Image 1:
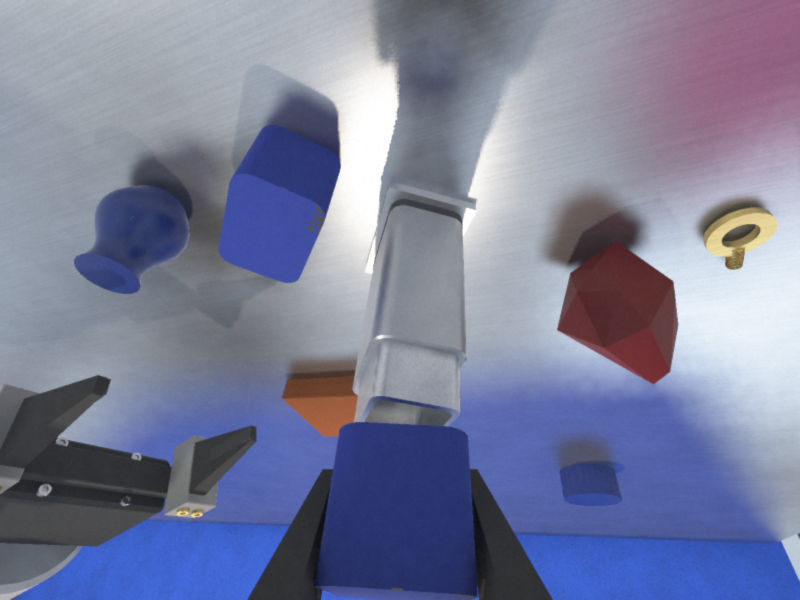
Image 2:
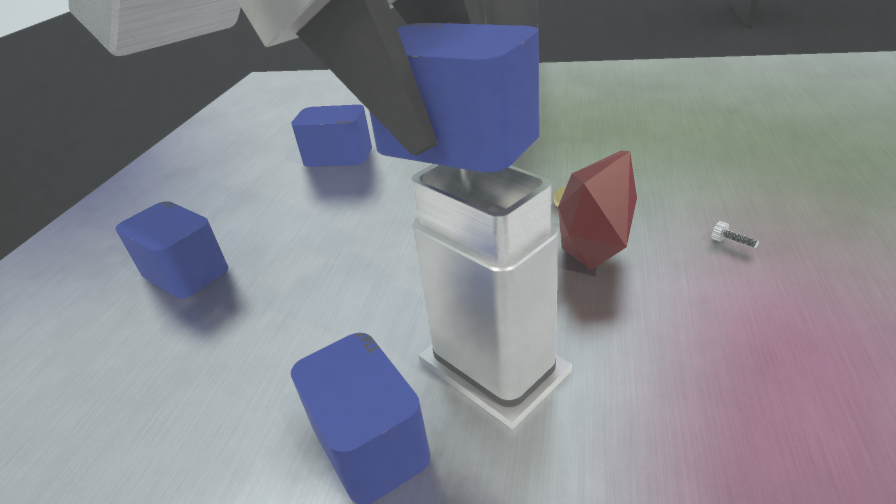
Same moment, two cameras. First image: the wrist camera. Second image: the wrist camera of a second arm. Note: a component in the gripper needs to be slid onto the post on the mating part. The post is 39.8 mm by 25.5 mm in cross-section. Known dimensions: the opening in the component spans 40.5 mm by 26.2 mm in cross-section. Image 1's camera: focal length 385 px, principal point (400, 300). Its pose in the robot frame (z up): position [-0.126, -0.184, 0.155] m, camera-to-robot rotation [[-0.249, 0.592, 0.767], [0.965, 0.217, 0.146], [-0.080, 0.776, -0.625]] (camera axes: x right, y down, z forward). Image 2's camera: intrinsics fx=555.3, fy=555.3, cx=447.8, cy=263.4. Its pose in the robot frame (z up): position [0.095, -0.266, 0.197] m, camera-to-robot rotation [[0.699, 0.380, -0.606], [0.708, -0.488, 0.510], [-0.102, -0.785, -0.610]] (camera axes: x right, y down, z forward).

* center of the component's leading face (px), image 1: (403, 456)
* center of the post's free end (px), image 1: (400, 427)
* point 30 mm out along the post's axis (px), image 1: (391, 542)
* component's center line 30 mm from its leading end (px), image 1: (396, 594)
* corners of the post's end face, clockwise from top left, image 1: (372, 393), (464, 410), (421, 453), (349, 441)
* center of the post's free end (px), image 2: (479, 179)
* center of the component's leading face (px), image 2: (457, 142)
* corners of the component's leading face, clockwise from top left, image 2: (368, 153), (422, 115), (546, 131), (501, 176)
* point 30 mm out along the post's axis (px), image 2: (471, 84)
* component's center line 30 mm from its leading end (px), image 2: (446, 40)
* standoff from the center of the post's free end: 11 mm
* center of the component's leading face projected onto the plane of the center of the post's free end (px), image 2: (460, 173)
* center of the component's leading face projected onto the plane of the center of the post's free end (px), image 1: (406, 418)
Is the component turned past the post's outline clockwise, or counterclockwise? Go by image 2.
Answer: counterclockwise
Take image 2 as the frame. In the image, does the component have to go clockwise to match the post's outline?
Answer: Yes.
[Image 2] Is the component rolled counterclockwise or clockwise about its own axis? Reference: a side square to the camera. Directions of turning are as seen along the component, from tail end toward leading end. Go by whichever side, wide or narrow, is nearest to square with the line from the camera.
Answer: clockwise
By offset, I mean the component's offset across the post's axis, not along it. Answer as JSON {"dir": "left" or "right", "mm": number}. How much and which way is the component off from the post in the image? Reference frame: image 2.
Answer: {"dir": "left", "mm": 6}
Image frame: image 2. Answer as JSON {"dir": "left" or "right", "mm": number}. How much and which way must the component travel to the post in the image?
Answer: {"dir": "right", "mm": 6}
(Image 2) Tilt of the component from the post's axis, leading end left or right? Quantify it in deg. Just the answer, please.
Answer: 0°
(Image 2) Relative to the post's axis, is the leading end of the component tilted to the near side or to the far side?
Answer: near side
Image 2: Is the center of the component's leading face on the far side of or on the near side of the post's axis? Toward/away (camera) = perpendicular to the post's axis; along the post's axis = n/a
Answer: far side
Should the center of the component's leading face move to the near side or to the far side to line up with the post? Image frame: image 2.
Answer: near side
